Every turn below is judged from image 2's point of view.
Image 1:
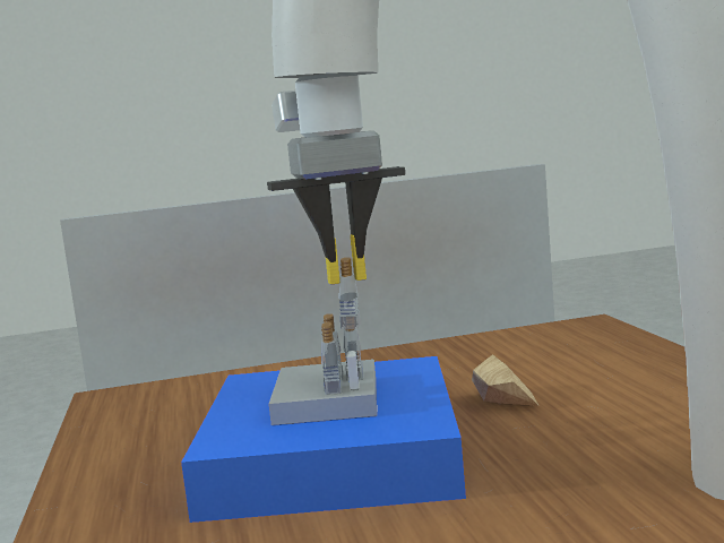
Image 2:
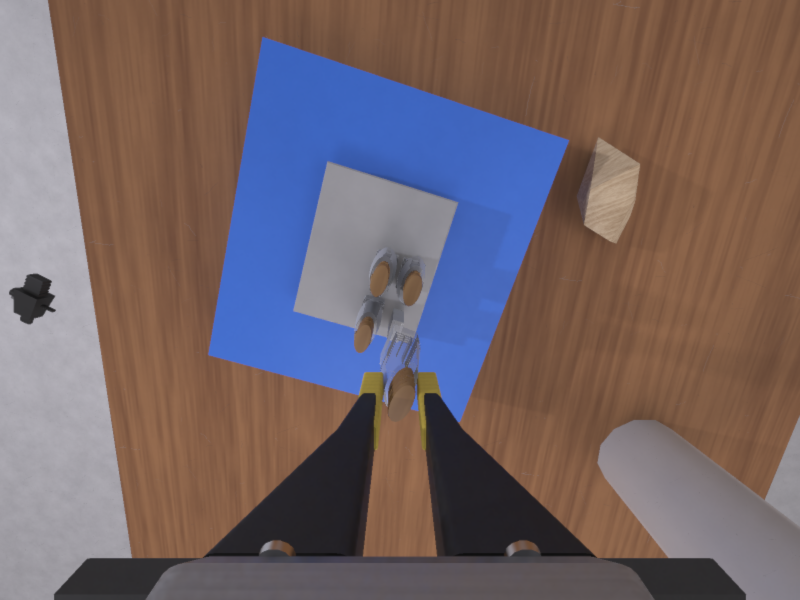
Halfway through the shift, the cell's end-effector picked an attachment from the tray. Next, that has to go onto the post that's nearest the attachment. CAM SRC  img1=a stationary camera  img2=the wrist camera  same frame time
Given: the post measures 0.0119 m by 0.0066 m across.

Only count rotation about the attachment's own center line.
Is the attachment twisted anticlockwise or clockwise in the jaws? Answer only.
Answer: clockwise
